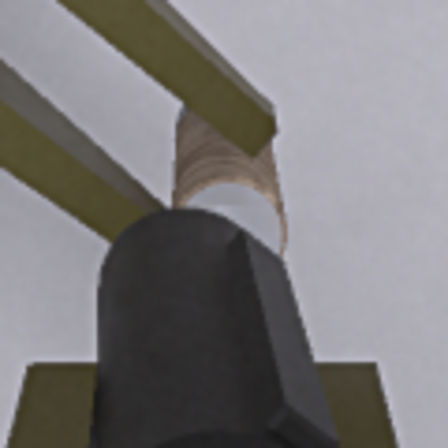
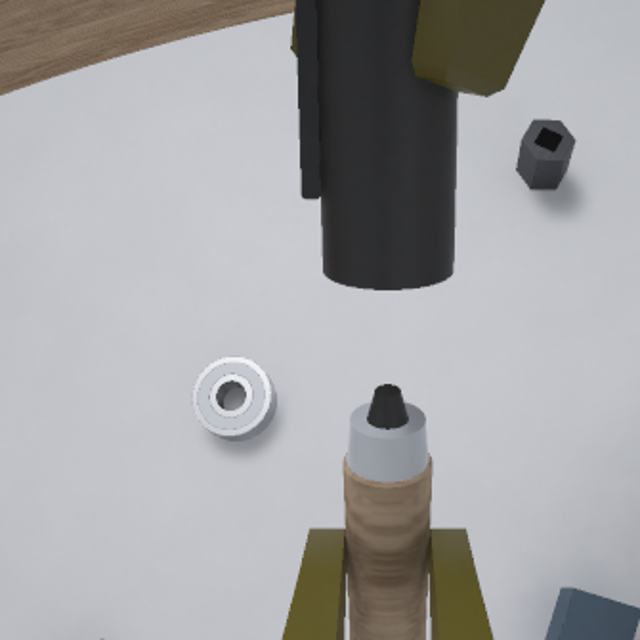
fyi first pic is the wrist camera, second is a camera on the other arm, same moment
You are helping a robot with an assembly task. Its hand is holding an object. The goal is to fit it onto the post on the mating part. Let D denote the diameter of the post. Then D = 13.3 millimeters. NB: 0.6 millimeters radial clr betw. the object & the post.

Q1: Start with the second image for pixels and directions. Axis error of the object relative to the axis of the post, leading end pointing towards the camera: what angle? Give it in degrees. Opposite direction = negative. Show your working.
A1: If it were straight, the object would be seen about 69° from end-on
It's seen about 74° from end-on
Its back end leans 74 - 69 = 5° away from the camera, so its leading end points towards the camera
Answer: 5
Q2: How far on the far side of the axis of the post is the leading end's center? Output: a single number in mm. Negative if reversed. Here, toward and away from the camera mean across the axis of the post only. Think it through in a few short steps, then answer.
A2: The second image: leading end at [388, 271], post at [387, 390]
The first image: leading end at [183, 287], post at [230, 265]
Let g be the gap along the axis, d the offset away from the second image's camera, and s the offset to the right in the second image
s ≈ 0.1 mm
In the second image it looks 16.2 mm out along the axis: 0.88 g + 0.48 d = 16.2
In the first image it looks -5.0 mm across the axis (right is positive): 0.71 d - 0.7 s = -5.0
Solving: g = 22.2 mm, d = -6.9 mm
Answer: -6.9
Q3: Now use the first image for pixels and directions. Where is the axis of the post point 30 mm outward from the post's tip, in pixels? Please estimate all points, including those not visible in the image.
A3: [236, 354]
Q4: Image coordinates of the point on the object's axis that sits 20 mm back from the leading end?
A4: [193, 363]
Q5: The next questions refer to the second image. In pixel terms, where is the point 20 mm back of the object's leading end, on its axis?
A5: [388, 124]
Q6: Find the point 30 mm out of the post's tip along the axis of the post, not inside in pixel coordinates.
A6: [387, 202]
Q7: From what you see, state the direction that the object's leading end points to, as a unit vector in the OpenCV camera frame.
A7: [0.00, 0.84, 0.55]
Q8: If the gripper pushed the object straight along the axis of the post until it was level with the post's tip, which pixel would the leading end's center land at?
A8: [388, 412]
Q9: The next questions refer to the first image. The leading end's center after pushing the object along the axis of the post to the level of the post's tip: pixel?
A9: [185, 228]
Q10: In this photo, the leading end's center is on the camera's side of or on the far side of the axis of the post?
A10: camera's side
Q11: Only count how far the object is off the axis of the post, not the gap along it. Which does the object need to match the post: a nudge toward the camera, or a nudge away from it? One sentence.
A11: It needs a nudge away from the camera.
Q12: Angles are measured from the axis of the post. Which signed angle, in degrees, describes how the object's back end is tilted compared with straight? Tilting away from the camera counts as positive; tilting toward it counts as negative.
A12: +3°
